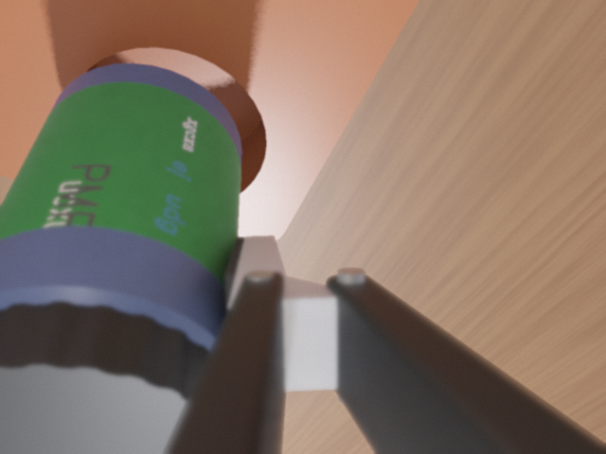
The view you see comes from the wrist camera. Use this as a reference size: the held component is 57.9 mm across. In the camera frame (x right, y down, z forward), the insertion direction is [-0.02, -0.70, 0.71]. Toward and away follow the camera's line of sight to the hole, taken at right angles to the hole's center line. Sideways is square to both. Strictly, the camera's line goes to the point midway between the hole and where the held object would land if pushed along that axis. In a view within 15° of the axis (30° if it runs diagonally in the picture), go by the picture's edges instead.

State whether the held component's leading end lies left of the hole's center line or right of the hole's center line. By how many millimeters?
Left, 5.6 mm
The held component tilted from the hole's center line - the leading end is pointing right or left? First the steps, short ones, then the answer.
Leading end at [149, 145]
50 mm back along its center line: [119, 264]
If it were straight, that would be at [111, 265]
The difference has a component of 7.3 px right
At about 4.26 px/mm, that's 7.3 / 4.26 = 1.7 mm
Its tail end leans asin(1.7 / 50) = 2° that way, so its leading end points left
Answer: Left
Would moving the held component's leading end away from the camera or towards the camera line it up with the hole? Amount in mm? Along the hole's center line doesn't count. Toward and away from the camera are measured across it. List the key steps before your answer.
Leading end at [149, 145], hole at [169, 140]
Gap along the axis ≈ 11.8 mm
Pushed straight in, it lands at [156, 124]
Its miss has a component of 10.8 px towards the camera
Scale that way ≈ 2.4 px/mm
Offset = 10.8 / 2.4 = 4.5 mm
Answer: Away, 4.5 mm
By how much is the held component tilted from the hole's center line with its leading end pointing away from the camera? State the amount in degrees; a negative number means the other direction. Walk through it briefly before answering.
If it were straight, the held component would be seen about 38° from end-on
It's seen about 37° from end-on
Its tail end leans 38 - 37 = 1° towards the camera, so its leading end points away from the camera
Answer: +1
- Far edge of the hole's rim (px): [149, 206]
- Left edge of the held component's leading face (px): [58, 118]
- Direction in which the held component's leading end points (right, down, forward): [-0.06, -0.70, 0.71]
